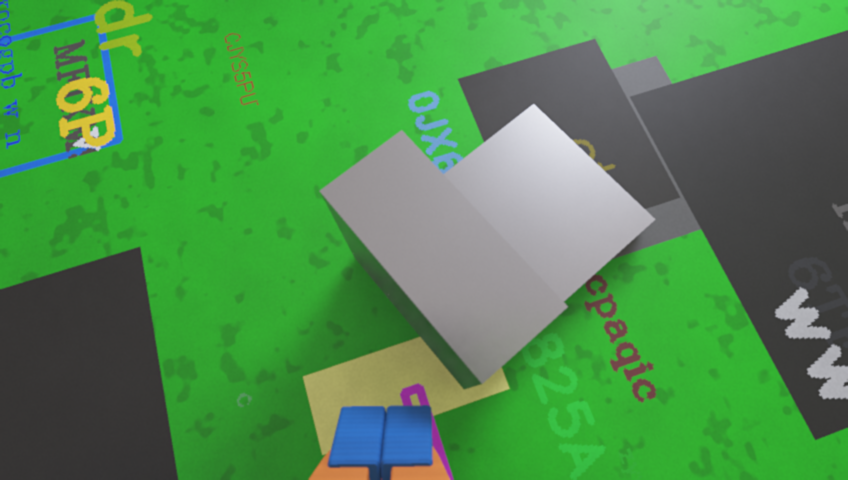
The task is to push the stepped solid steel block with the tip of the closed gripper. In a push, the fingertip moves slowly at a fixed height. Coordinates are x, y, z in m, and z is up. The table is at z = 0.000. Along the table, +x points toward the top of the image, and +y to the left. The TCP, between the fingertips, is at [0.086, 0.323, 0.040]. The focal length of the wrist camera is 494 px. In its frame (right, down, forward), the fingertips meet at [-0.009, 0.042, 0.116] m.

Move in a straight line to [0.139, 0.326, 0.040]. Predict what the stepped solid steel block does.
It slides, and turns clockwise by about 20° (seen from above).

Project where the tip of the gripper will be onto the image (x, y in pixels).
[378, 207]

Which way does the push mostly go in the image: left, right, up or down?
up

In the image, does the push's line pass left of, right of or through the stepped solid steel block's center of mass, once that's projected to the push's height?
Left of it
